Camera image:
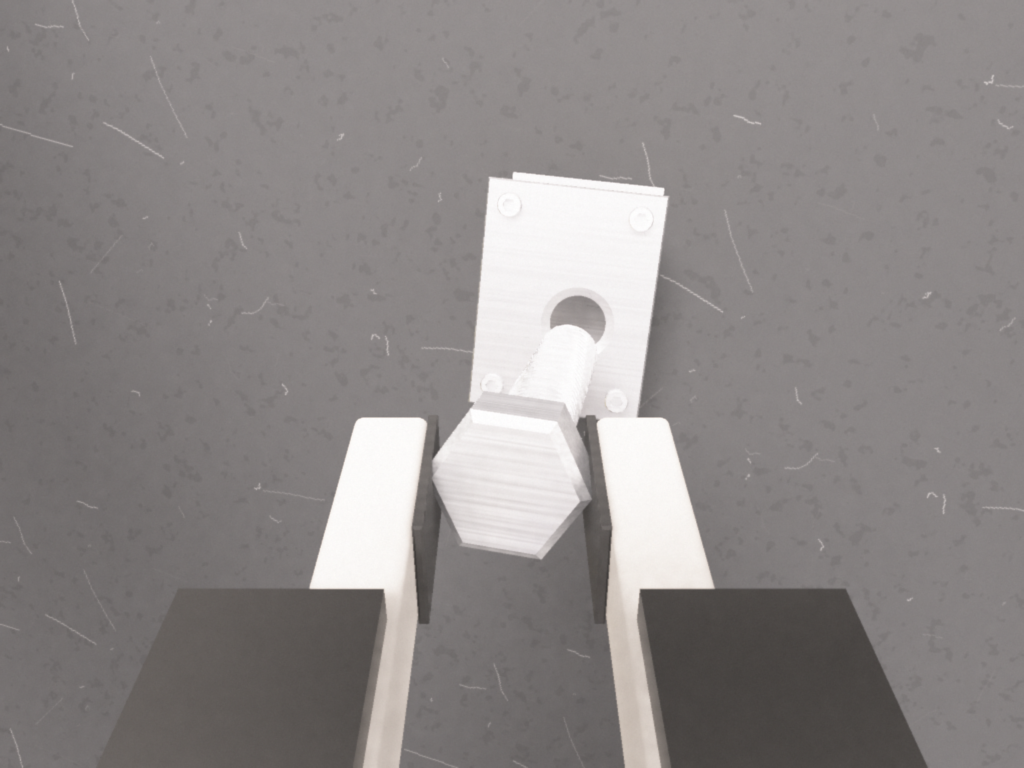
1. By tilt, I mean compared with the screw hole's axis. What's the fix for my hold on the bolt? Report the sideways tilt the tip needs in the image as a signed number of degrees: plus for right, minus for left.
-2°

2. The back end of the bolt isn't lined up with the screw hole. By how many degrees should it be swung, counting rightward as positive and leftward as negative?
+2°
